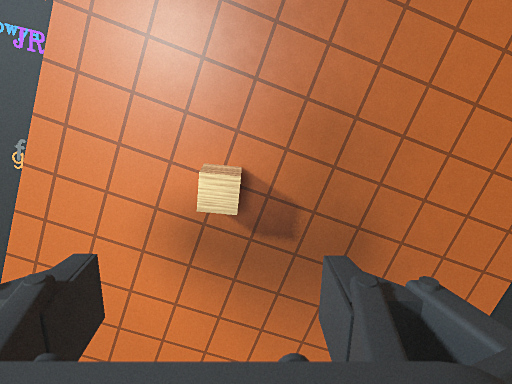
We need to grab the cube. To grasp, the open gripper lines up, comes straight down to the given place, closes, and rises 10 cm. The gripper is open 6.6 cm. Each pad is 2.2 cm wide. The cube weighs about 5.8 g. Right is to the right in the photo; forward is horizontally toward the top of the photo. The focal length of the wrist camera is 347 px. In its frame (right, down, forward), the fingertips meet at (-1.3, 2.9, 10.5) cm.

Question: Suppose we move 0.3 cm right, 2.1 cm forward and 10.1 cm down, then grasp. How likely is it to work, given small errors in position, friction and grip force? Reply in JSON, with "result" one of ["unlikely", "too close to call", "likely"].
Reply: {"result": "too close to call"}
